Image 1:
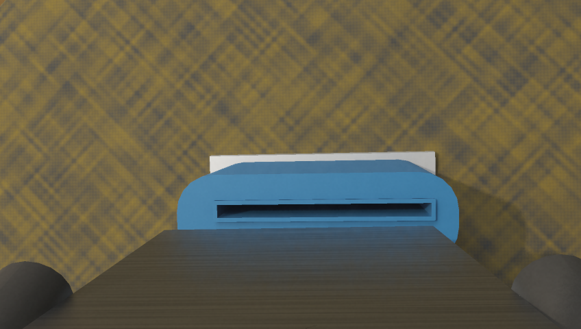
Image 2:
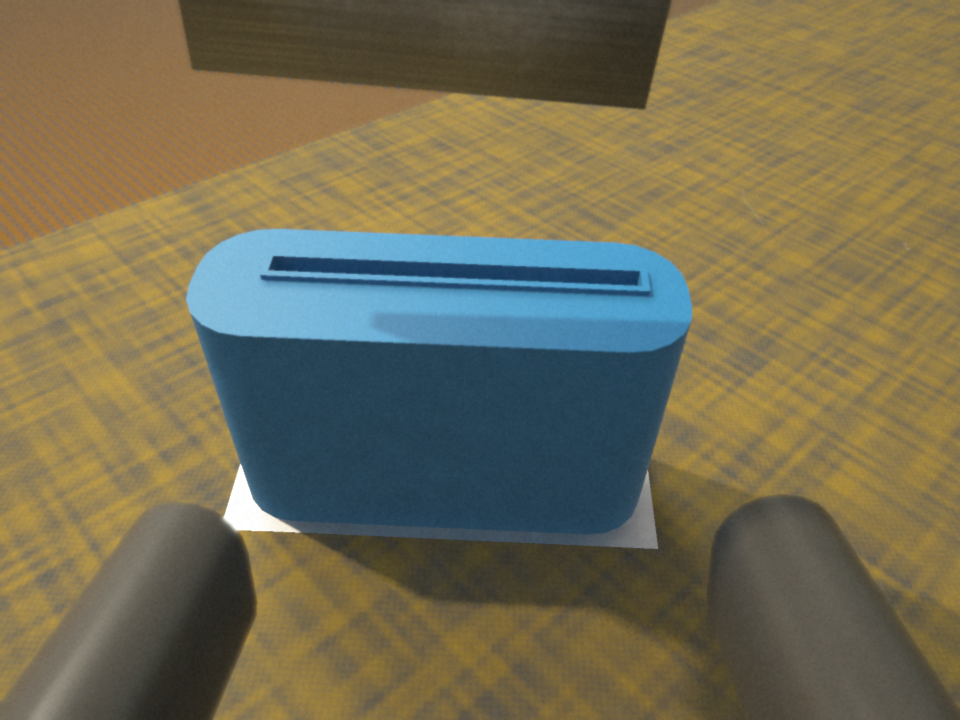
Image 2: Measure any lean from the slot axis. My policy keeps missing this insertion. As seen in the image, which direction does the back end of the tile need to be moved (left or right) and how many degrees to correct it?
Left, 3 degrees
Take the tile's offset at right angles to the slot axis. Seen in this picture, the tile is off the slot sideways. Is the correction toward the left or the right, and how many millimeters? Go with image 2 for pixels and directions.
Toward the right, 5.1 mm
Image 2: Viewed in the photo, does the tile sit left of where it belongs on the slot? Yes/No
Yes
